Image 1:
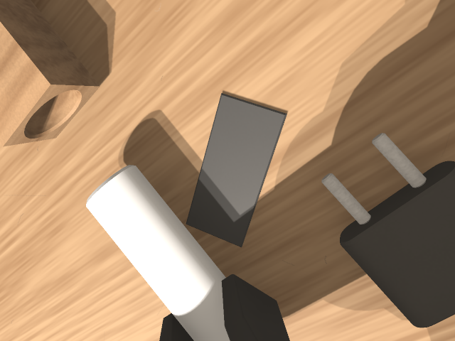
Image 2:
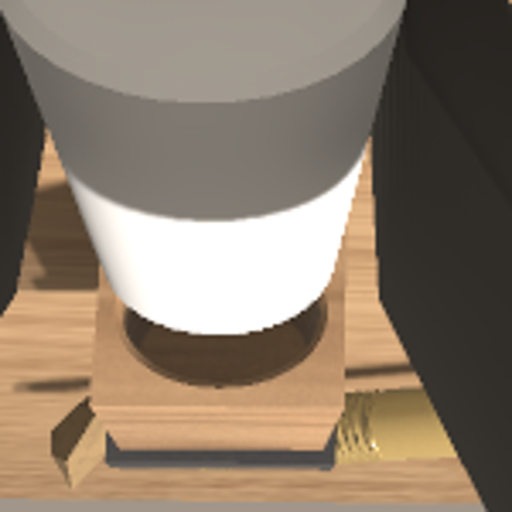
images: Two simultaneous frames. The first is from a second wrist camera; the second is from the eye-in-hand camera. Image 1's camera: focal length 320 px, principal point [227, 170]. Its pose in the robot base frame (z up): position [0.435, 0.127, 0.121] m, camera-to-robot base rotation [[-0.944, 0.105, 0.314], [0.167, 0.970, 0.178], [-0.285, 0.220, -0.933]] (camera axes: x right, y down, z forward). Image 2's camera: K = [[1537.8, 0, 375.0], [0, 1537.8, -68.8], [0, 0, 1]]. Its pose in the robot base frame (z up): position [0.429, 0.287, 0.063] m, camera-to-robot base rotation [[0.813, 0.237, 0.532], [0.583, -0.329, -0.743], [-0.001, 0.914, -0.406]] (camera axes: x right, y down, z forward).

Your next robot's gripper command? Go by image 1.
It's lined up and straight, so push it straight in.

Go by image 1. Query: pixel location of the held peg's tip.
[109, 183]

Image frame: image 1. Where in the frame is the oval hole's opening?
[53, 115]

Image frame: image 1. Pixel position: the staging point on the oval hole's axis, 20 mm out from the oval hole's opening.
[88, 159]

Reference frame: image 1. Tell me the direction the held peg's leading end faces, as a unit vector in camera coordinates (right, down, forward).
[-0.63, -0.78, 0.01]

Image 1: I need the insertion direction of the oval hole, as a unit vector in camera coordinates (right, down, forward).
[-0.63, -0.78, 0.01]

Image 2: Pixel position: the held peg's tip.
[219, 257]

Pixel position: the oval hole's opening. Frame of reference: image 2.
[221, 311]

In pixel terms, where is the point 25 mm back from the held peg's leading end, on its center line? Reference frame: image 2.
[215, 199]

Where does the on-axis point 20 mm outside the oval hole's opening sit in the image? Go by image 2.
[220, 279]

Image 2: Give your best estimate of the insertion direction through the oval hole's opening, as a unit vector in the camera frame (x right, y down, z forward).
[-0.08, 0.40, 0.91]

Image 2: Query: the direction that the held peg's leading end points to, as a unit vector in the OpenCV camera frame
[-0.08, 0.40, 0.91]

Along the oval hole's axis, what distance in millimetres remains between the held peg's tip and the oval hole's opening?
31.3 mm

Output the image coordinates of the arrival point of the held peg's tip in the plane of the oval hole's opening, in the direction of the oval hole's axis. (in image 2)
[221, 310]

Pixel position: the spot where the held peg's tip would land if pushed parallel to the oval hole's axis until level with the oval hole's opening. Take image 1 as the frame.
[53, 115]
